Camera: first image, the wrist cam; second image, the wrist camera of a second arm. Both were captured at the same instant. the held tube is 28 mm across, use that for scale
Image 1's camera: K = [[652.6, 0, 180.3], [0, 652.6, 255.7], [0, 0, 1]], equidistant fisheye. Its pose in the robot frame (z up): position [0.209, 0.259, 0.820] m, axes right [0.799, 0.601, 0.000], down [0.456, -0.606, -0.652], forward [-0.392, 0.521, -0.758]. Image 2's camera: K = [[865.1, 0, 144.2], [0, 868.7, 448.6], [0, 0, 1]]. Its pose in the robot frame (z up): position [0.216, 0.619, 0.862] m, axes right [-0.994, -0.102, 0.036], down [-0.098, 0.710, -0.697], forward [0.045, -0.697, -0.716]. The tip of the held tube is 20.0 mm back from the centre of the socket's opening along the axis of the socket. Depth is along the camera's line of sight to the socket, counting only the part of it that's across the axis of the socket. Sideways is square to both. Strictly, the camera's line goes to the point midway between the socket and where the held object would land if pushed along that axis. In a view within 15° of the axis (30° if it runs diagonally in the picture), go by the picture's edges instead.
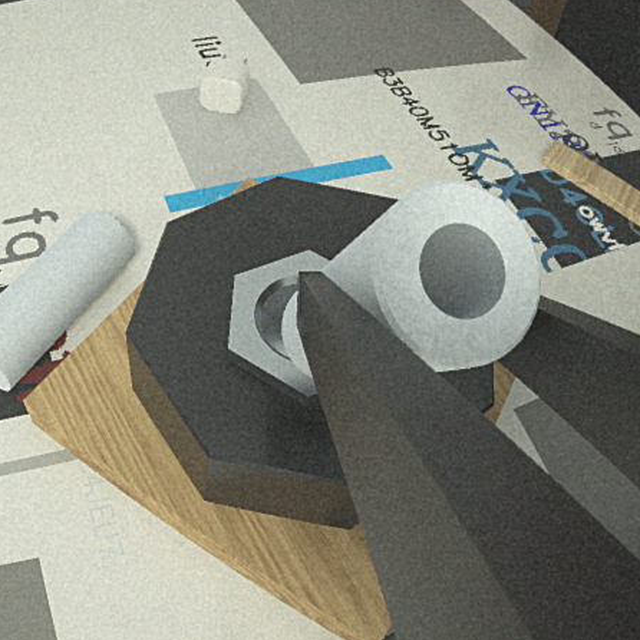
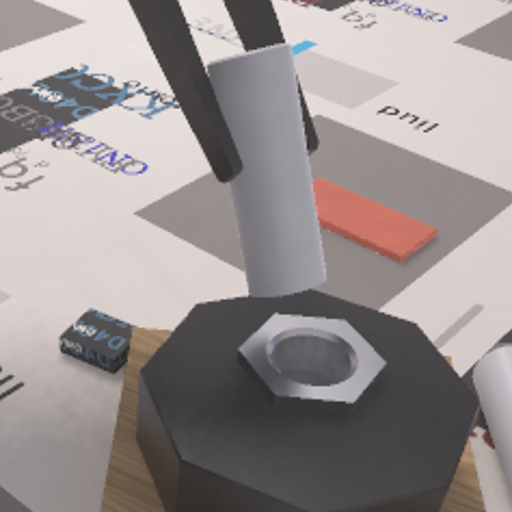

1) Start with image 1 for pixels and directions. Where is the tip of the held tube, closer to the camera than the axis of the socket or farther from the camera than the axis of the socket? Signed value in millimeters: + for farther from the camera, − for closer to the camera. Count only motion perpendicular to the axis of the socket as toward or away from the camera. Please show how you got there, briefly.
Image 1: leading end at (334,328), socket at (309,317)
Image 2: leading end at (287,285), socket at (312,355)
Let g be the gap along the axis, d the offset away from image 1's camera, and s the offset to the right in image 1
s ≈ 7.7 mm
In image 1 it looks -1.2 mm out along the axis: 0.6 g + 0.8 d - 0.03 s = -1.2
In image 2 it looks 22.6 mm out along the axis: 0.79 g - 0.56 d - 0.27 s = 22.6
Solving: g = 19.8 mm, d = -16.1 mm
Final answer: -16.1
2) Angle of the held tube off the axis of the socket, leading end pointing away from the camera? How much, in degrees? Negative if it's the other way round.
+26
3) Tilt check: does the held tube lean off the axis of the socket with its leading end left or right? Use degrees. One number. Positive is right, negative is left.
-11
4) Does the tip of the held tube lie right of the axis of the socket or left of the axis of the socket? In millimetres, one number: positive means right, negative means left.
+7.7
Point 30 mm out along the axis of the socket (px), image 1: (326,251)
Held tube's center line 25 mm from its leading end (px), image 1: (362,316)
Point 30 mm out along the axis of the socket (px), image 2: (327,286)
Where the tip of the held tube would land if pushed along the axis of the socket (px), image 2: (279,330)
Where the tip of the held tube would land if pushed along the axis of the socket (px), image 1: (321,368)
